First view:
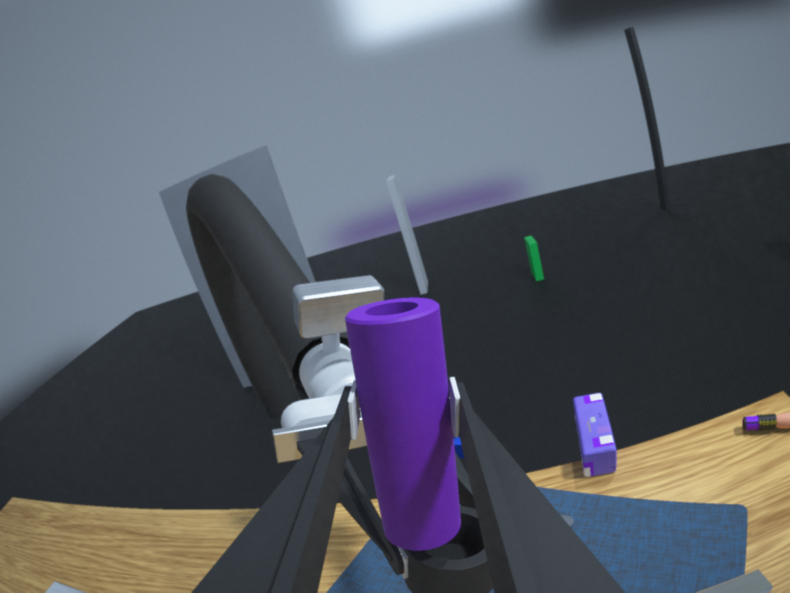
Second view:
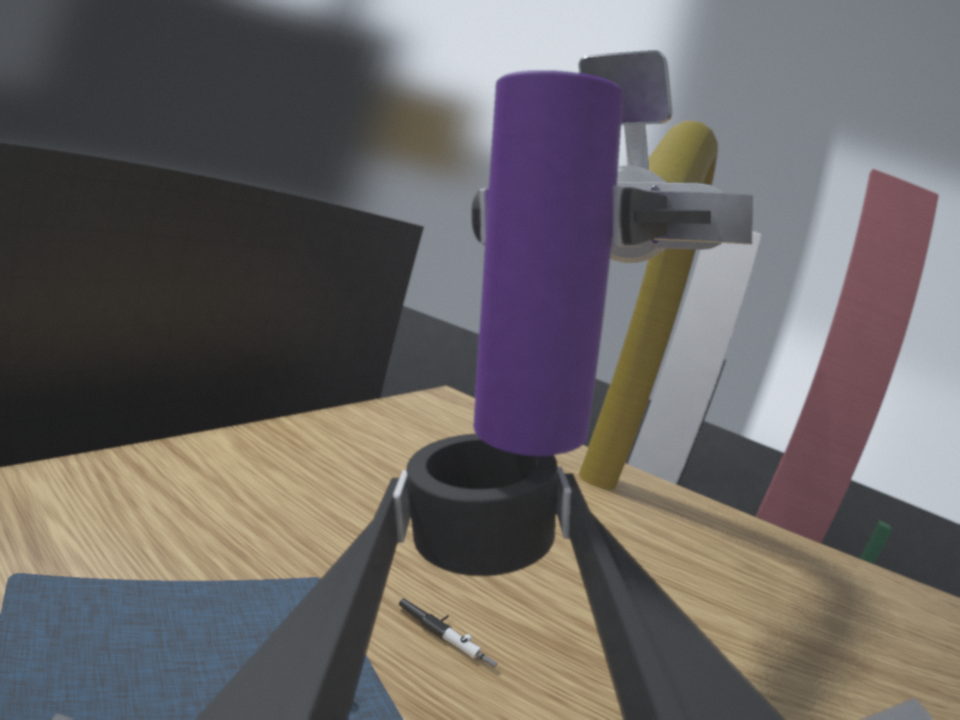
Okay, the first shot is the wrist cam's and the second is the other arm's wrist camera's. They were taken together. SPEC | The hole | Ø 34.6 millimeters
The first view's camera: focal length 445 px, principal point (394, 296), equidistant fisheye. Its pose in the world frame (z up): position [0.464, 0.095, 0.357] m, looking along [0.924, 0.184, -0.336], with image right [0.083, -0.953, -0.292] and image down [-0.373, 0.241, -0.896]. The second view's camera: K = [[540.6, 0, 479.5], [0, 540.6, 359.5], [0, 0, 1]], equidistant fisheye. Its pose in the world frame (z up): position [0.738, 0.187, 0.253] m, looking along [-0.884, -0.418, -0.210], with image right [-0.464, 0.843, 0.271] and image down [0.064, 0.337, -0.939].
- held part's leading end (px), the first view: (422, 524)
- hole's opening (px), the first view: (452, 534)
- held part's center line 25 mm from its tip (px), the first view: (415, 480)
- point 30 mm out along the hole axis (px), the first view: (454, 483)
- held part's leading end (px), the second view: (530, 429)
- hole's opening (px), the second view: (481, 462)
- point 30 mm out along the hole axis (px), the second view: (478, 368)
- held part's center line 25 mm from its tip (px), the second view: (538, 348)
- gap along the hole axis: 11.2 mm
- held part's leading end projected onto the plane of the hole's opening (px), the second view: (530, 462)
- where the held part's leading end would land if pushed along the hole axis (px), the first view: (422, 542)
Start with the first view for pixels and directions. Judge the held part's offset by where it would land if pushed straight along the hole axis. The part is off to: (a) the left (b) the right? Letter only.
a
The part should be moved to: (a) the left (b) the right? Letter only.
b
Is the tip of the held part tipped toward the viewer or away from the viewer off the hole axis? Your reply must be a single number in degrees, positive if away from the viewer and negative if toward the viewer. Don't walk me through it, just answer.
1
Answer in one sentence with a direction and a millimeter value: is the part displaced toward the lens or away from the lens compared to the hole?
It is displaced 5.5 mm toward the lens.
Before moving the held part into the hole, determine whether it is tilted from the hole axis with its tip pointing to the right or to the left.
right
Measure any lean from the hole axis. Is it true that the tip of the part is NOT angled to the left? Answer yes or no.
yes
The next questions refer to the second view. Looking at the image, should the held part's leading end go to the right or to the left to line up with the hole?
left
